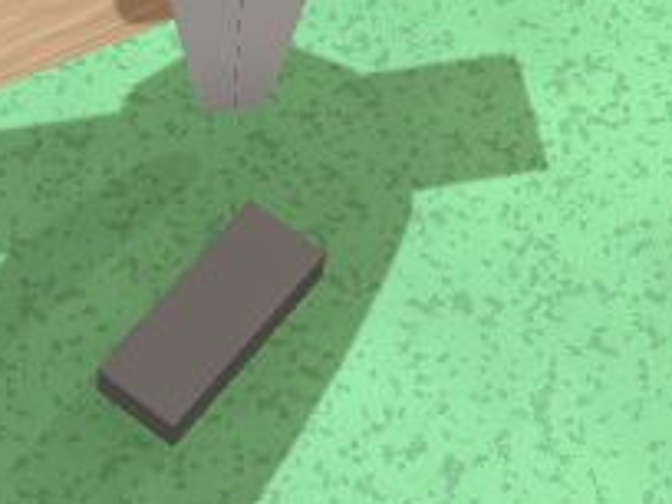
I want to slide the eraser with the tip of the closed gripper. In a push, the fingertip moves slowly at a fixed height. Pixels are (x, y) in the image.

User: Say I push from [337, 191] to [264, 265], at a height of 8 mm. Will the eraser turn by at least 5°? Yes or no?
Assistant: No
